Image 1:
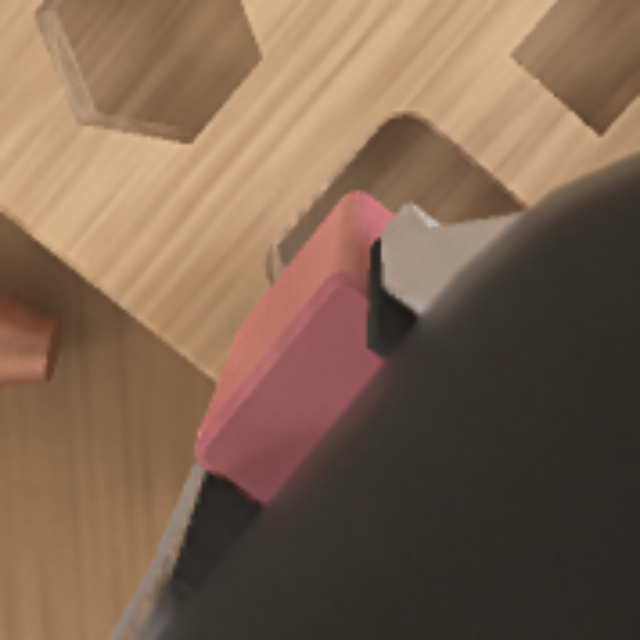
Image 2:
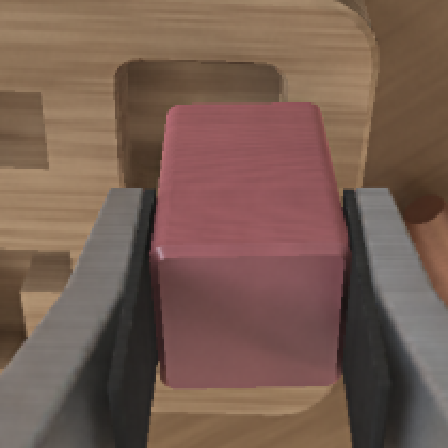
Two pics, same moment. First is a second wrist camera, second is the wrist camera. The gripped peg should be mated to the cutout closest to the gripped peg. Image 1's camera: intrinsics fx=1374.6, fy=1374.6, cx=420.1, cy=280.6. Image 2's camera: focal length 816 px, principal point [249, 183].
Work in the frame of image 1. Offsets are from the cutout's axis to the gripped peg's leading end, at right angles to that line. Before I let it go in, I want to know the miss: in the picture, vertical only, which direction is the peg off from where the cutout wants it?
Down
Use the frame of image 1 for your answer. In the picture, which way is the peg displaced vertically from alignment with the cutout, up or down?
Down
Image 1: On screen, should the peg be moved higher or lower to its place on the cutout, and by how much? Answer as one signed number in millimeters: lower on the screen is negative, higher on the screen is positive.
+5.1 mm
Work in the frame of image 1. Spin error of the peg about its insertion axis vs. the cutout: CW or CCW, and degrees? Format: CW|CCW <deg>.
CCW 2
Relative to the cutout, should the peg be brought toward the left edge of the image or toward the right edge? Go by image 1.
It should be brought toward the right edge.
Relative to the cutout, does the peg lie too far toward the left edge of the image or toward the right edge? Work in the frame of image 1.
It lies too far toward the left edge.
